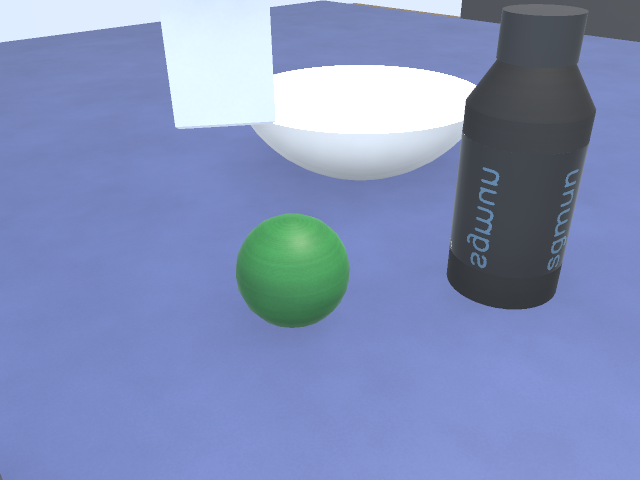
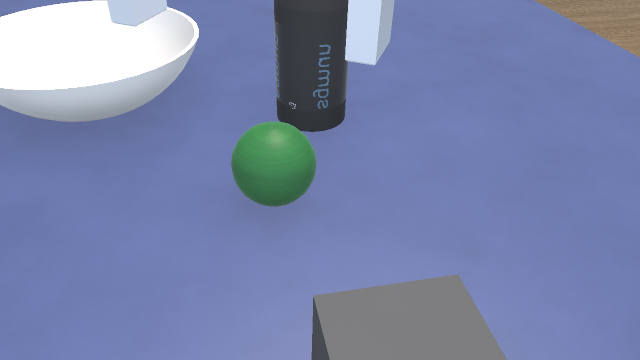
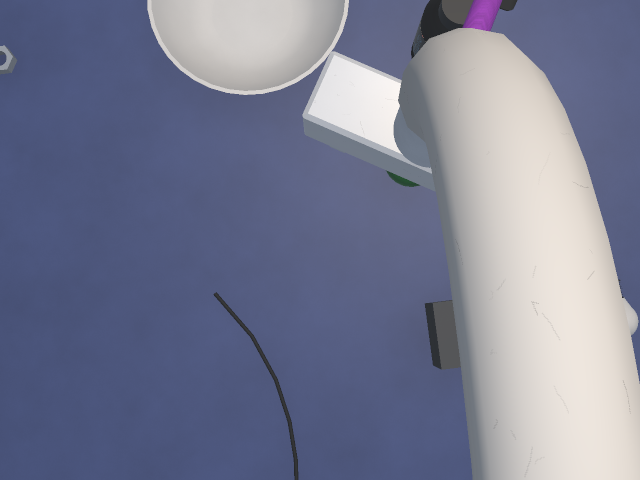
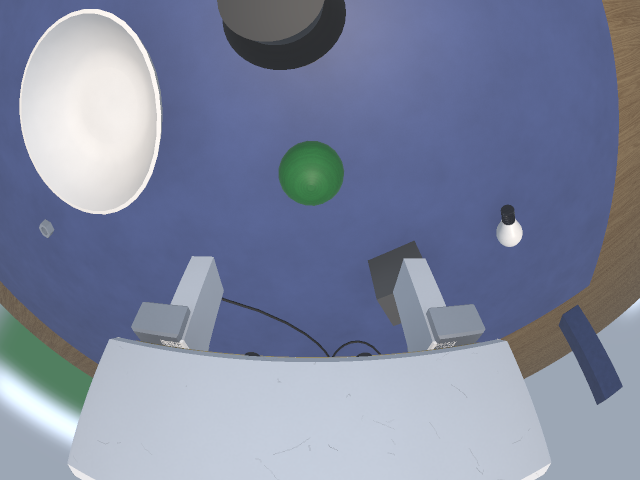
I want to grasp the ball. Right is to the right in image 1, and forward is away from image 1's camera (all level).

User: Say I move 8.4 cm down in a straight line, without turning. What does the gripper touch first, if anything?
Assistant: The bottle
